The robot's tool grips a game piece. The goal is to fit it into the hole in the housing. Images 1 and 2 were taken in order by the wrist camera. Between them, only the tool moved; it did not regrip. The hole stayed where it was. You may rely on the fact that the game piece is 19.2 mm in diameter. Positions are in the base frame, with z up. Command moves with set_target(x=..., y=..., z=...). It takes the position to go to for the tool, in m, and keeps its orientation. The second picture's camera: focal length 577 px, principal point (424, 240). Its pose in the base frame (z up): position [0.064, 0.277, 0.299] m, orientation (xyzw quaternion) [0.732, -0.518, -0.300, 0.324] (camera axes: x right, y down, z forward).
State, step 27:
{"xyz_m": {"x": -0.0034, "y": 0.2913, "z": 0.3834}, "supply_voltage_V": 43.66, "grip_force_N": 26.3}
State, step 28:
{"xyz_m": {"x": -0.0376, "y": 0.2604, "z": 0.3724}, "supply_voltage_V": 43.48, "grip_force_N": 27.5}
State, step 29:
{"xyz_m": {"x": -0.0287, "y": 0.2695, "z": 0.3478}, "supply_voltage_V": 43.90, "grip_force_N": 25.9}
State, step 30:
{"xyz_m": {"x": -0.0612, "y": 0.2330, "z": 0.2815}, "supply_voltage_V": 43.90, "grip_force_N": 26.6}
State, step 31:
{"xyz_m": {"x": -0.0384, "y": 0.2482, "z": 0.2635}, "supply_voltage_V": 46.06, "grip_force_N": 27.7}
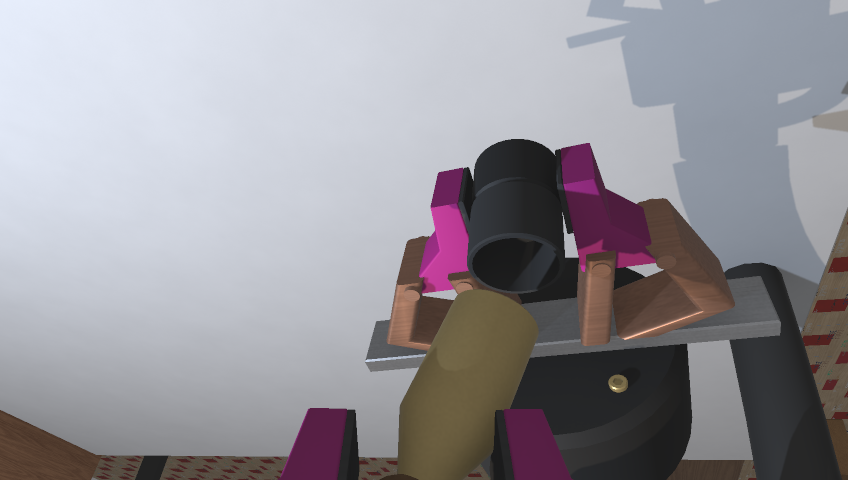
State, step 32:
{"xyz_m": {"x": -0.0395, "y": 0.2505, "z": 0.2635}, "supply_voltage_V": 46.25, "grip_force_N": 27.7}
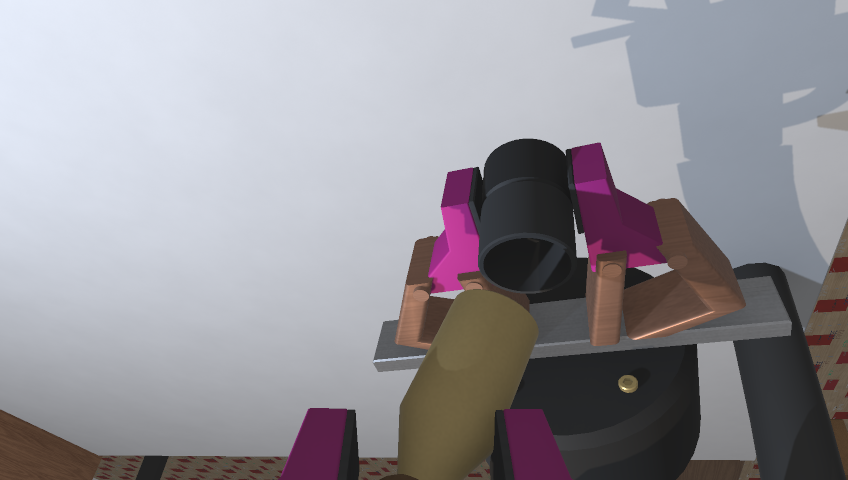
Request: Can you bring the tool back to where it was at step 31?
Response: set_target(x=-0.0384, y=0.2482, z=0.2635)
